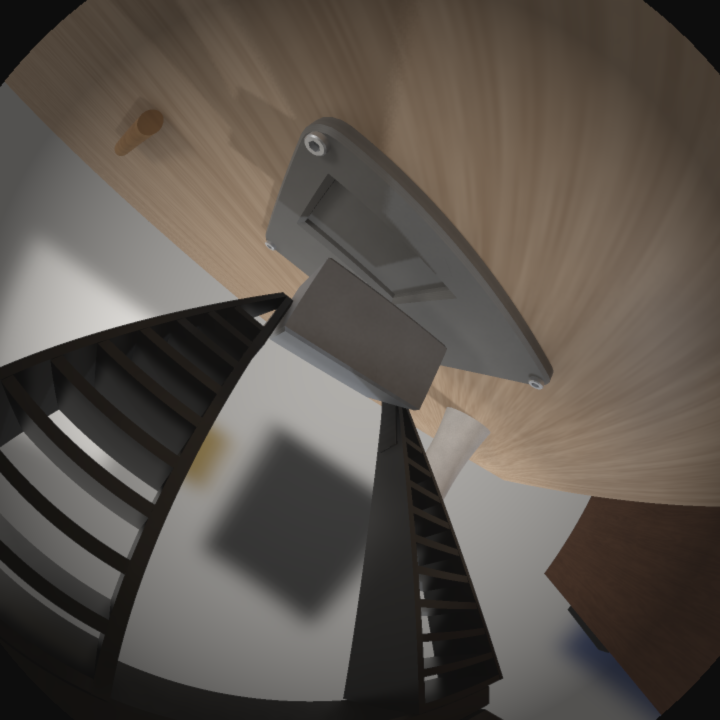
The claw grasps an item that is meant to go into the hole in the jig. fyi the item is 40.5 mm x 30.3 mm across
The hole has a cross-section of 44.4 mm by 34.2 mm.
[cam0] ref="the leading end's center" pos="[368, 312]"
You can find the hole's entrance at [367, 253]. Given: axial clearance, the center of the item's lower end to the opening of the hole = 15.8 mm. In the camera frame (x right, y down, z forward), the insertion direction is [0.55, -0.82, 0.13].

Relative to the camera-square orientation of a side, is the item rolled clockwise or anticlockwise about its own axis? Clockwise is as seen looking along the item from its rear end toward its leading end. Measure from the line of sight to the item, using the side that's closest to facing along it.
clockwise
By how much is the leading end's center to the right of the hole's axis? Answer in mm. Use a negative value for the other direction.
11.0
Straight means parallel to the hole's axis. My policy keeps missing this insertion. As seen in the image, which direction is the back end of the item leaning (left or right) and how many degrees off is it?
Right, 5.2 degrees
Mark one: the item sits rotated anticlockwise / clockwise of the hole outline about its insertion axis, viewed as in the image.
anticlockwise
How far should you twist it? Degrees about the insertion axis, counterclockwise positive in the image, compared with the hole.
-2.2
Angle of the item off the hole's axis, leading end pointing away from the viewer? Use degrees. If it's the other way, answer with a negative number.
4.6
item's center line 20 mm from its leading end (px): [336, 371]
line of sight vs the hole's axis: 63.7°
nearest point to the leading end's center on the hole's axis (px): [338, 291]
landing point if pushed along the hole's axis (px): [396, 273]
